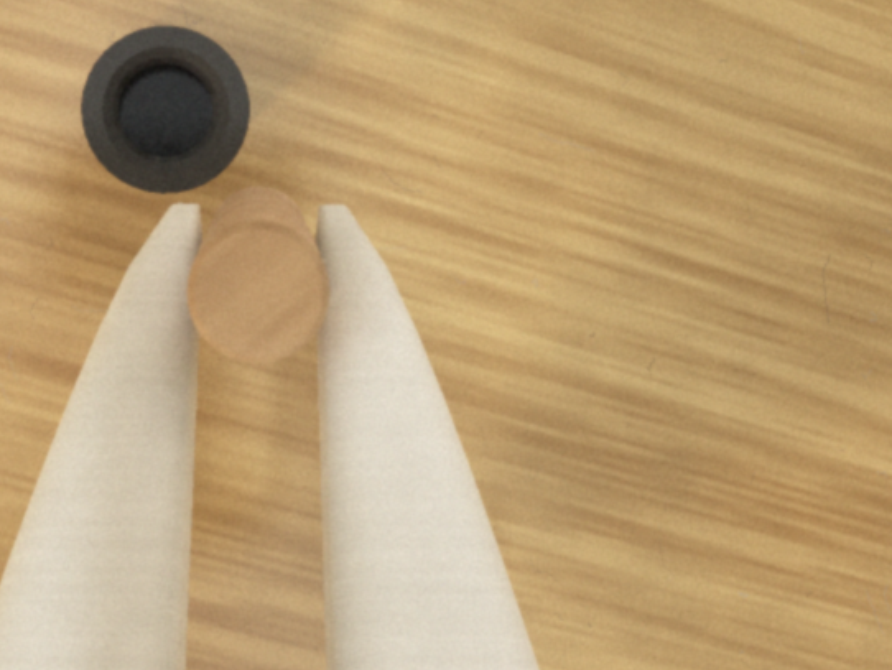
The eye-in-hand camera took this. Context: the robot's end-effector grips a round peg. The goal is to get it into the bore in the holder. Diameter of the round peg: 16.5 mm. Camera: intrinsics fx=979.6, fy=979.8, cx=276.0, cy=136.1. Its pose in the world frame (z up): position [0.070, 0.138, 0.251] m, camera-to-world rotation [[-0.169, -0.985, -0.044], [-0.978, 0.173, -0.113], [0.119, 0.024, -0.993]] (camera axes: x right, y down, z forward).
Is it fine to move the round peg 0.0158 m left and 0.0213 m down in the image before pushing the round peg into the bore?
Not yet. That move goes the wrong way. Tilt the round peg's back end 5.8 degrees right, pivoting on its tip. Move the round peg 0.0158 m left and 0.0213 m up in the image. Then guide it straight in.
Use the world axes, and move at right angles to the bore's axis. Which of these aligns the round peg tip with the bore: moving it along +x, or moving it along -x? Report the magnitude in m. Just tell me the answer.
0.0237 m +x
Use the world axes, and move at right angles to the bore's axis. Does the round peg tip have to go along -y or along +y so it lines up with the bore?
+y
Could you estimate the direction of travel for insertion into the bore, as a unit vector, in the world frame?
[0.00, 0.00, -1.00]
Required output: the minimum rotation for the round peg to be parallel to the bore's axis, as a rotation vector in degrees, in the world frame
[6, -1, 0]
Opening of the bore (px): [166, 109]
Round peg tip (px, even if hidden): [258, 233]
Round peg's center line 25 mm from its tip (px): [258, 254]
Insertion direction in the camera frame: [-0.12, -0.02, 0.99]
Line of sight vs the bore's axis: 0.5 degrees
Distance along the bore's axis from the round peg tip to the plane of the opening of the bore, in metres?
Hard to tell from nearly end-on: about 0.0000 to 0.0120 m. A side view would settle it.
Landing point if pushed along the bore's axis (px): [258, 233]
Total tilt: 5.8 degrees
